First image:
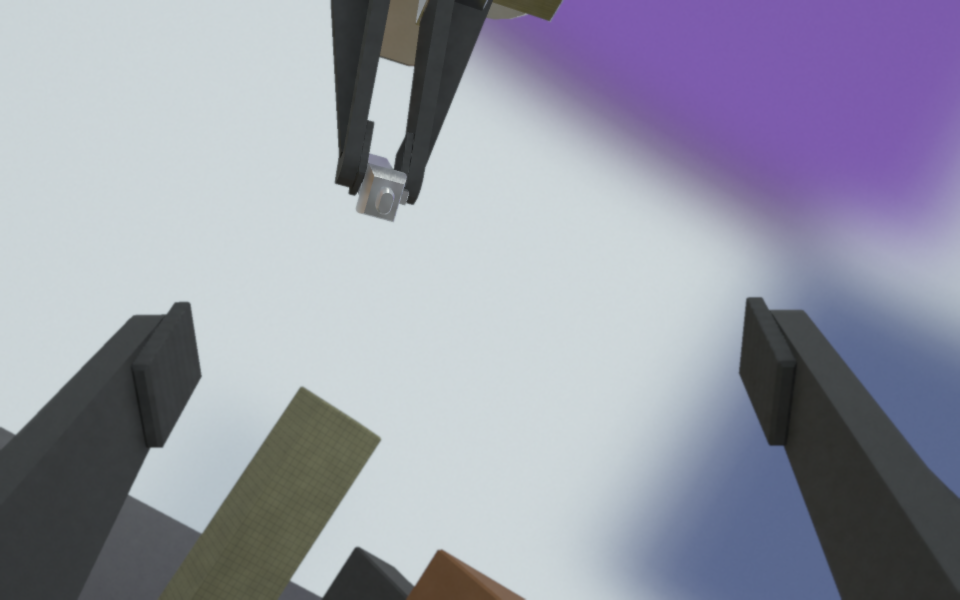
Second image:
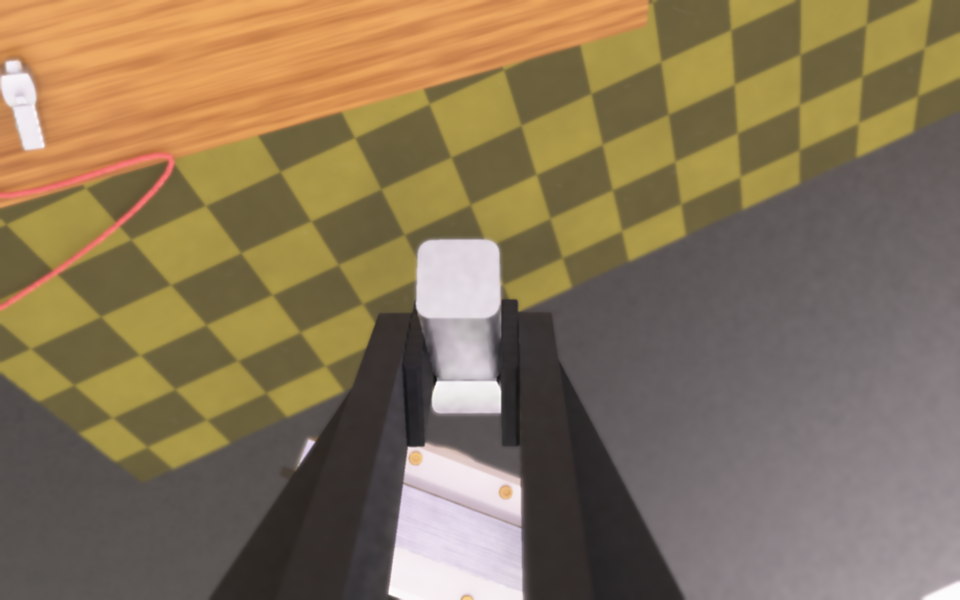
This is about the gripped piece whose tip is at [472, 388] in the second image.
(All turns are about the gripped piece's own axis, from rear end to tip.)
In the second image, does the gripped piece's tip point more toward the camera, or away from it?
away
